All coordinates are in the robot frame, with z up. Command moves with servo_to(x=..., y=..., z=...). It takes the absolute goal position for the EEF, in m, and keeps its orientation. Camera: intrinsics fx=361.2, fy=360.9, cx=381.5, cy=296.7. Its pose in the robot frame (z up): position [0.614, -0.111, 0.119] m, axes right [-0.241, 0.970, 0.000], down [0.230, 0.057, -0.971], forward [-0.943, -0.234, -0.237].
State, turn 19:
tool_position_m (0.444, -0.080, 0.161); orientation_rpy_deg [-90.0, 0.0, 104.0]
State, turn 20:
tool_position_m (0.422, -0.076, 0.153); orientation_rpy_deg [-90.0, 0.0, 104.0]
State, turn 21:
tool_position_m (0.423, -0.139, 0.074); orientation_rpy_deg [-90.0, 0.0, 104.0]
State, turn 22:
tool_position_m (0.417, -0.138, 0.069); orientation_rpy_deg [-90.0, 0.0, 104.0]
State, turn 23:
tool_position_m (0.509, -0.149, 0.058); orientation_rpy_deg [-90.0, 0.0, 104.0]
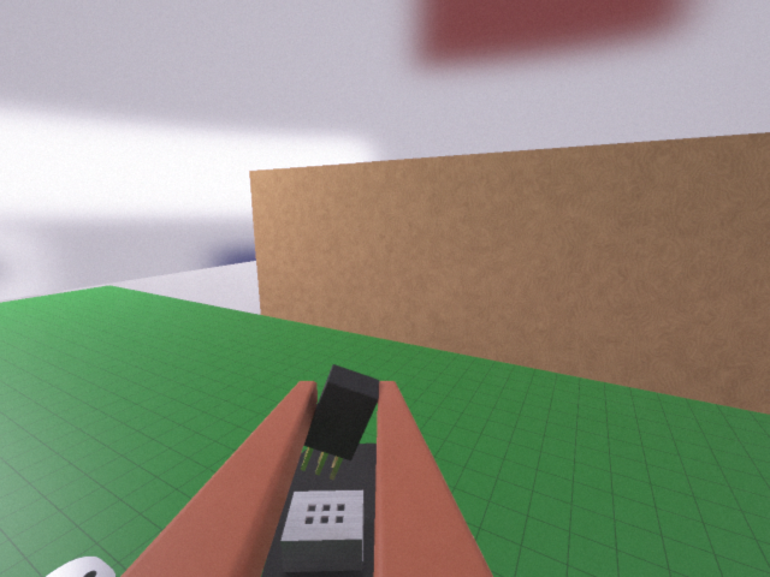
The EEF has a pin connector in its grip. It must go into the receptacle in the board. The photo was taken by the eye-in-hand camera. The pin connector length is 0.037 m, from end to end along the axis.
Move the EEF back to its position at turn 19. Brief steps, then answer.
Now at (0.509, -0.149, 0.058)
Move by (-0.065, 0.069, 0.103)
x: 0.509 - 0.065 = 0.444
y: -0.149 + 0.069 = -0.080
z: 0.058 + 0.103 = 0.161
Final answer: servo_to(x=0.444, y=-0.080, z=0.161)
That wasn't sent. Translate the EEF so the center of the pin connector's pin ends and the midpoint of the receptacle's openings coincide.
servo_to(x=0.512, y=-0.146, z=0.042)
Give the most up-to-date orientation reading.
[-90.0, 0.0, 104.0]
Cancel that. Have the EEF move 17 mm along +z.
servo_to(x=0.509, y=-0.149, z=0.075)
